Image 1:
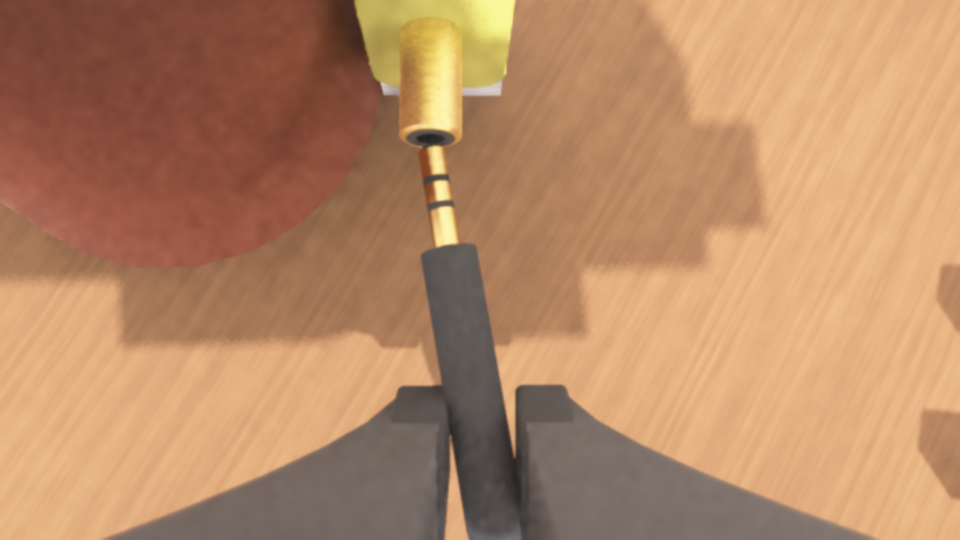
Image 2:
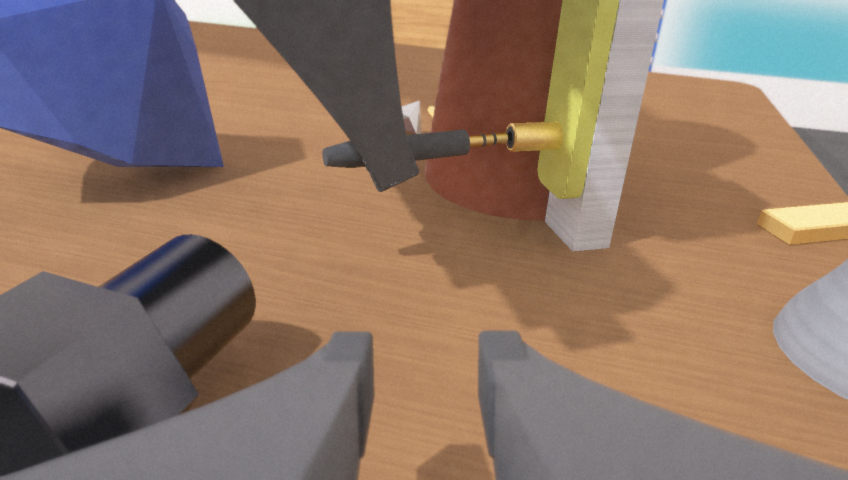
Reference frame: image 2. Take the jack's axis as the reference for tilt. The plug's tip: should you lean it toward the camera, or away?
toward

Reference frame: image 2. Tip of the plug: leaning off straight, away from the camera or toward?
Away

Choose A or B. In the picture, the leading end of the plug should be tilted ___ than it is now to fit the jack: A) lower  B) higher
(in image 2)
A
